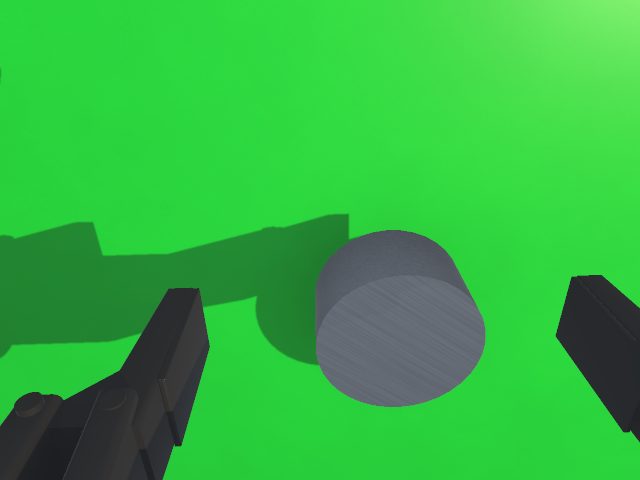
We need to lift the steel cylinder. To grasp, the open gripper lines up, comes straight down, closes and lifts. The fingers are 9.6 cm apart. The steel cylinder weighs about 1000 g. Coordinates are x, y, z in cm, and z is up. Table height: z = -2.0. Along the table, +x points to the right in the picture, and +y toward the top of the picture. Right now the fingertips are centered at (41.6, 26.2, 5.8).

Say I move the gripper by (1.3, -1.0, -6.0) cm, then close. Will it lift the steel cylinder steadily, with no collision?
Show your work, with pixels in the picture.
Open fingertips: (272, 243) and (517, 235)
Their height above the table: 1.9 cm
Way in: clear.
The fingers overlap it by 1.8 cm from their tips.
They only catch its edge, so the first finger pushes it aside.
Answer: No.
